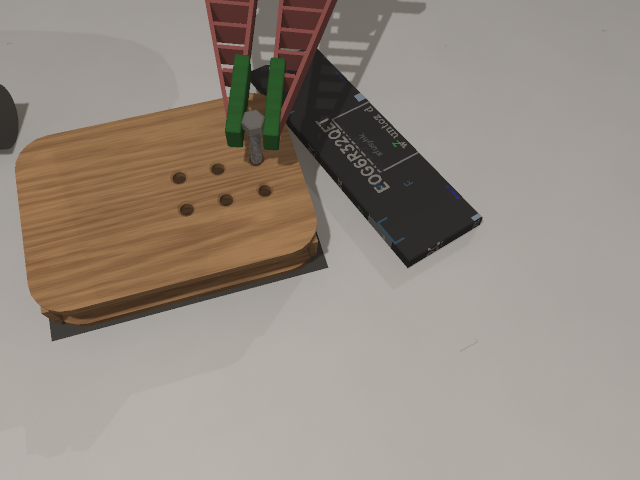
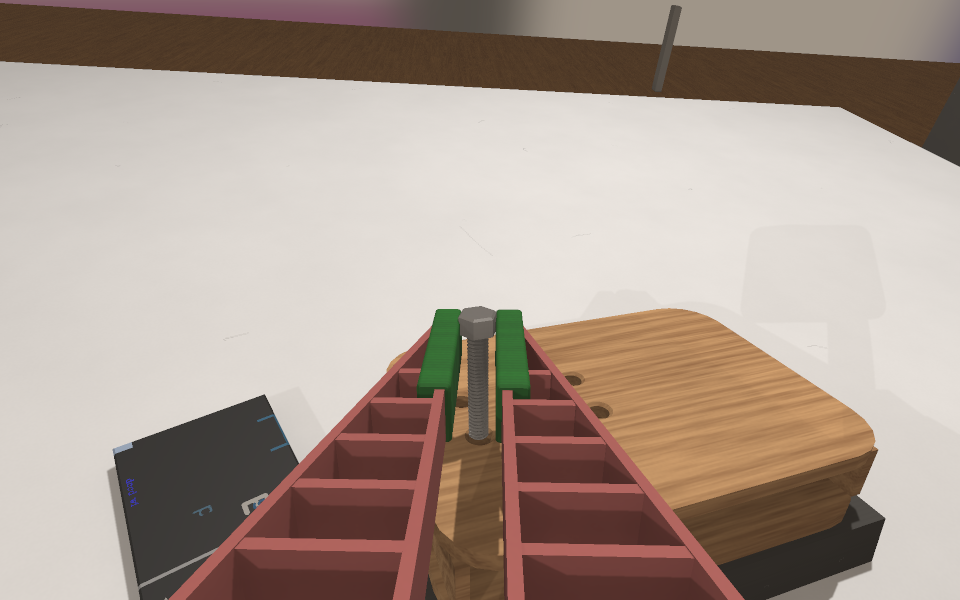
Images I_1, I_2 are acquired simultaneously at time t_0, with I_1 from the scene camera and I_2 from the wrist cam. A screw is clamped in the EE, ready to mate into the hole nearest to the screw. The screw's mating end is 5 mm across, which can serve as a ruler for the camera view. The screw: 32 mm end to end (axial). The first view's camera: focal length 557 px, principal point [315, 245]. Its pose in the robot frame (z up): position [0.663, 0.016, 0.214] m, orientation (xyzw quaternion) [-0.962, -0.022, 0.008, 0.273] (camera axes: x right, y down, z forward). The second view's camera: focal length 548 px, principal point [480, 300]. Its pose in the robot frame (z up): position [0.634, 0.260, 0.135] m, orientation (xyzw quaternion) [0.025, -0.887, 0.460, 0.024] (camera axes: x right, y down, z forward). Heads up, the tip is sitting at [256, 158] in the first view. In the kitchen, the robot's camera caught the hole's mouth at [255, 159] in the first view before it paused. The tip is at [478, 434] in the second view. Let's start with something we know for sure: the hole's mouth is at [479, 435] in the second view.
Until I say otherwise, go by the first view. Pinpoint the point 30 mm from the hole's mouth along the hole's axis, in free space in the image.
[251, 117]
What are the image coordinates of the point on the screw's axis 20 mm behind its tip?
[254, 135]
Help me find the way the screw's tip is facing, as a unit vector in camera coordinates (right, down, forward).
[-0.06, 0.31, 0.95]
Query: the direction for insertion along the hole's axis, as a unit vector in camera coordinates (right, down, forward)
[-0.05, 0.38, 0.92]
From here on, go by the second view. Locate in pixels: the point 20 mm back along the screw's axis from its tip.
[478, 361]
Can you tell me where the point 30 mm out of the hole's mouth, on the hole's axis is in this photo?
[481, 327]
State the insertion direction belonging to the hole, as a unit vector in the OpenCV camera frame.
[-0.01, 0.90, 0.44]
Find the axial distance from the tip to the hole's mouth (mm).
0.3
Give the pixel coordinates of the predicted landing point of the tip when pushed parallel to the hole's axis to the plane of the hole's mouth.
[478, 435]
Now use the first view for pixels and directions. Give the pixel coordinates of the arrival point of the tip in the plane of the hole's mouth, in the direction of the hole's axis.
[256, 159]
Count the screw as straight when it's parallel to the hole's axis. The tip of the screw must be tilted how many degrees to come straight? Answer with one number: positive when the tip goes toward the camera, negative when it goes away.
+4.2°
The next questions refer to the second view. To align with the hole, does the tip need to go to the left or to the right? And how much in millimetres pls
0.3 mm right
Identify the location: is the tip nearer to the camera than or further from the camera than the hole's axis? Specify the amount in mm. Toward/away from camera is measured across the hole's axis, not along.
0.0 mm
